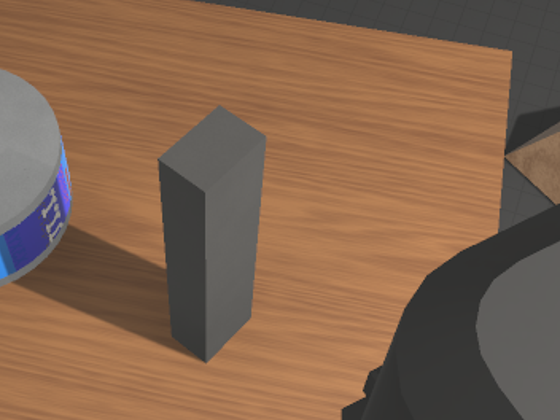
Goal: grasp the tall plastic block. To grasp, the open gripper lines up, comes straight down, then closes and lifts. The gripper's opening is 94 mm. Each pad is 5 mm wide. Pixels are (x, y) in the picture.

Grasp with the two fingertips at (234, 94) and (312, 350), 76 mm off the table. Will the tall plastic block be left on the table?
Yes
